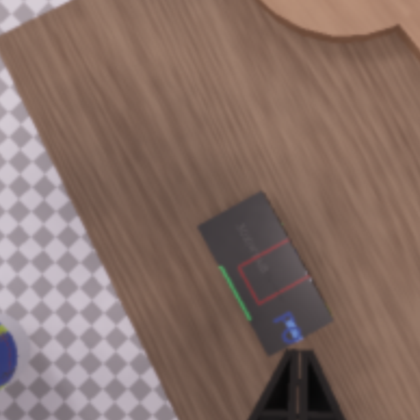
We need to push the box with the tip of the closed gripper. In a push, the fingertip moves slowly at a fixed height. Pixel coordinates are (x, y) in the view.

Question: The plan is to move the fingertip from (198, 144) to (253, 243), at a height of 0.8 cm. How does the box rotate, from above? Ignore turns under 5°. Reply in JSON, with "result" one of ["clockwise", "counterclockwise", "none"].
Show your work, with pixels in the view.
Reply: In the view, it goes mostly down.
The center of mass is at (266, 270).
The push's line passes through the center of mass.
Pushing down, through the center of mass, slides it with almost no turn.
Answer: {"result": "none"}
